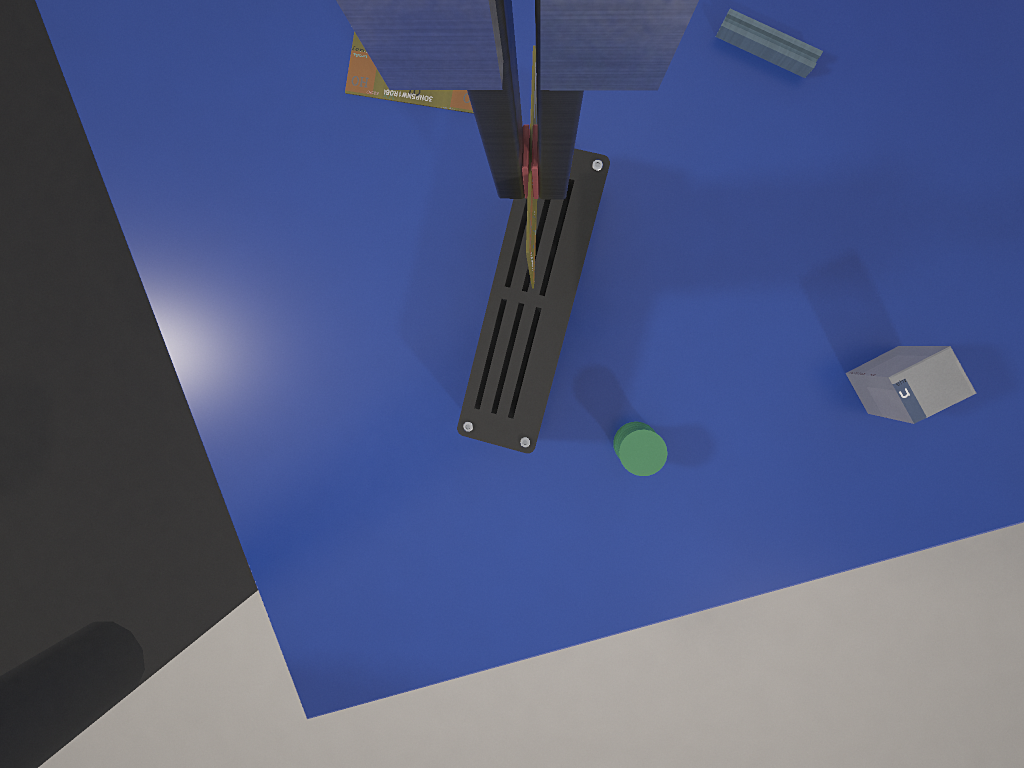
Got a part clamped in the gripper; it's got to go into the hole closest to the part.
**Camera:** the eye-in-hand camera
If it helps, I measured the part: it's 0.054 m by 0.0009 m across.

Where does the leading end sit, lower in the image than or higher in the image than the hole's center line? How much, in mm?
Lower, 0.7 mm
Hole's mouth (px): (539, 234)
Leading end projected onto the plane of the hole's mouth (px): (536, 235)
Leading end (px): (535, 227)
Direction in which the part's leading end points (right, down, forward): [0.06, -0.07, 1.00]
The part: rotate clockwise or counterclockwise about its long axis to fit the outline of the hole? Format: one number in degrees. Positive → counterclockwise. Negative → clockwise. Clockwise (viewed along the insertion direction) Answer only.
-12
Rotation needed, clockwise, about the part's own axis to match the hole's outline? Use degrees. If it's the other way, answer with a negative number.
12
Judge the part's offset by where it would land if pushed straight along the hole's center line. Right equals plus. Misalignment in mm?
-1.0 mm
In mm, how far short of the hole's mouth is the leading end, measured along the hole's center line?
Hard to tell when looking along the axis: roughly 8 to 33 mm. A side view would help.
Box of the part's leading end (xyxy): [532, 168, 538, 285]
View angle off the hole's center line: 13°
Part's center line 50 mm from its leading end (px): (533, 192)
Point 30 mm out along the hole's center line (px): (535, 217)
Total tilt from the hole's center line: 2°
